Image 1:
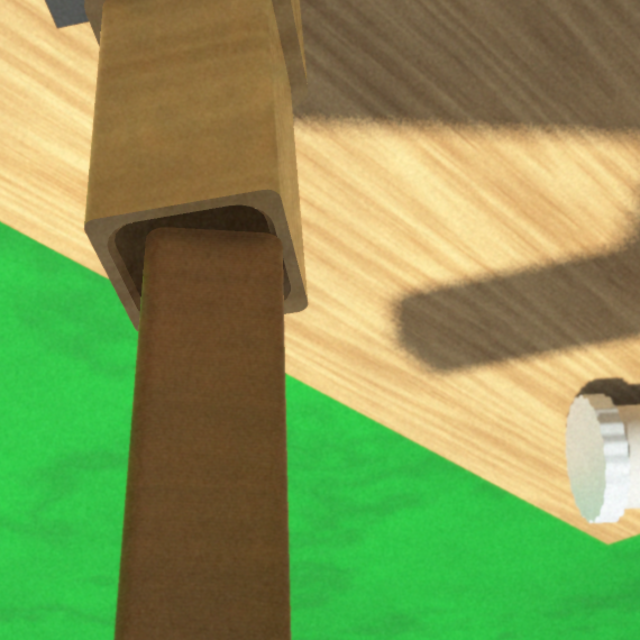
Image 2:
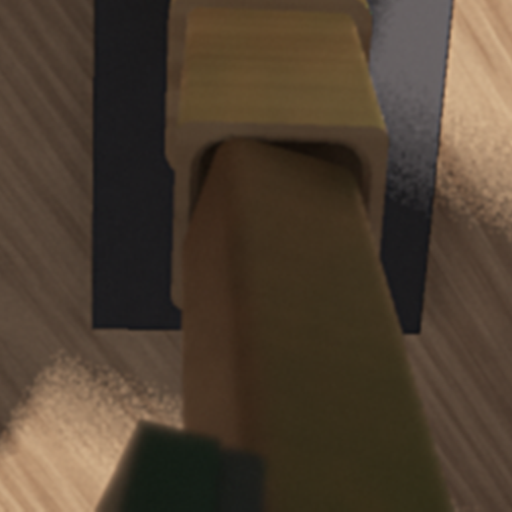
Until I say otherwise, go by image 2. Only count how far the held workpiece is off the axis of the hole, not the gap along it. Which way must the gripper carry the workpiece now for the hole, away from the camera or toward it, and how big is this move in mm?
Away from the camera, 1 mm.
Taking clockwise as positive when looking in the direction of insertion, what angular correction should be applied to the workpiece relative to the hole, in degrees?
-17°
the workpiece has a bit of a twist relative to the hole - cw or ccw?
cw
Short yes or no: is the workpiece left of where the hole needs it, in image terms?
Yes
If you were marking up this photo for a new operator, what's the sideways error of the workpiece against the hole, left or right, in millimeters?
Left, 1 mm
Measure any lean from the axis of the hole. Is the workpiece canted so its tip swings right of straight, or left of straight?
Left
